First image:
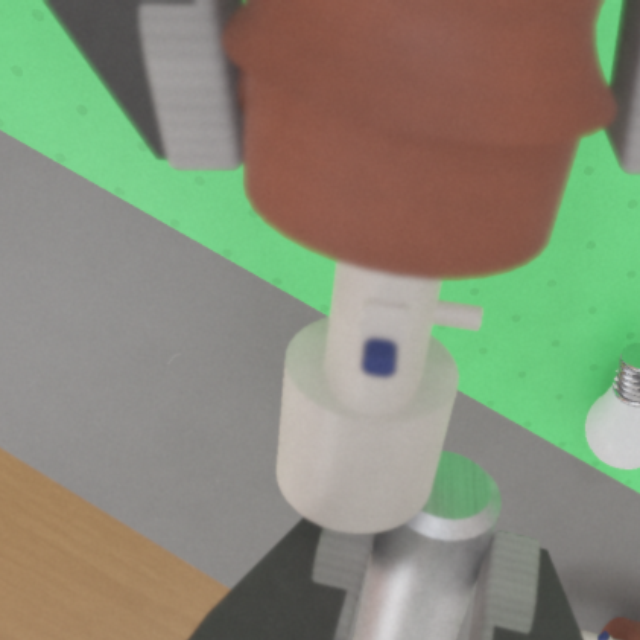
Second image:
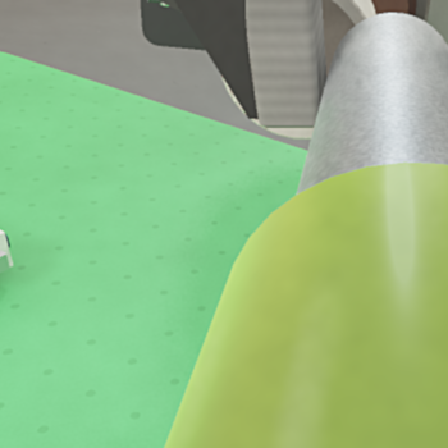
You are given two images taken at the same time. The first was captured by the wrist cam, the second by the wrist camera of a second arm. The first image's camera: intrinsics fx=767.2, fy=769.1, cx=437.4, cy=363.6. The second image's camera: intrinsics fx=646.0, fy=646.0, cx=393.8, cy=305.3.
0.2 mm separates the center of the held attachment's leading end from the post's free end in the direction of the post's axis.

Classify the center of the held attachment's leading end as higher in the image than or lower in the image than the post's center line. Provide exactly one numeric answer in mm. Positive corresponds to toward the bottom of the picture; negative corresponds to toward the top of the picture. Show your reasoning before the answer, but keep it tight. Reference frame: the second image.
Leading end at [298, 61], post at [392, 77]
Gap along the axis ≈ 0.2 mm
Pushed straight on, it lands at [297, 62]
Its miss has a component of 15.9 px toward the top of the picture
Scale that way ≈ 7.21 px/mm
Offset = 15.9 / 7.21 = 2.2 mm
Answer: -2.2
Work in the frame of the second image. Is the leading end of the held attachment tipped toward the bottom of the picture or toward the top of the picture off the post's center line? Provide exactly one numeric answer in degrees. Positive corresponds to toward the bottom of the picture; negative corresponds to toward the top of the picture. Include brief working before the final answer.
Leading end at [298, 61]
50 mm back along its center line: [323, 4]
If it were straight, that would be at [323, 4]
The difference has a component of 0.0 px toward the top of the picture
At about 5.27 px/mm, that's 0.0 / 5.27 = 0.0 mm
Its back end leans asin(0.0 / 50) = 0° that way
Answer: 0
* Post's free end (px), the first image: [446, 483]
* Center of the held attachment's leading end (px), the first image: [355, 473]
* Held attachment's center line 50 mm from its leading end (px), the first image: [409, 153]
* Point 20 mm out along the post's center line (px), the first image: [473, 381]
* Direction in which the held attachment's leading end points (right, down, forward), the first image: [-0.18, 0.78, 0.60]
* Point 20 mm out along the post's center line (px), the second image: [390, 47]
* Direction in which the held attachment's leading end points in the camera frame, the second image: [0.02, 0.55, -0.83]
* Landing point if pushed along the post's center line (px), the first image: [355, 473]
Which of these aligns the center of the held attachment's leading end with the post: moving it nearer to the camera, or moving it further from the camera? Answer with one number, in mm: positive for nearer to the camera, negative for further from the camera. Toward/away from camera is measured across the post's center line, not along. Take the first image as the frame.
-2.0
